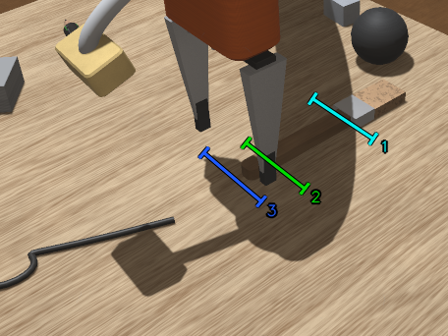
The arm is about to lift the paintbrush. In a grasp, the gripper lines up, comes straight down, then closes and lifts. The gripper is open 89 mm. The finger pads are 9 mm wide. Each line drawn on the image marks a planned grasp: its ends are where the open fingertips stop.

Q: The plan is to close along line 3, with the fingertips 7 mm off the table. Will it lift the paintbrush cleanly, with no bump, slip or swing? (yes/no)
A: no
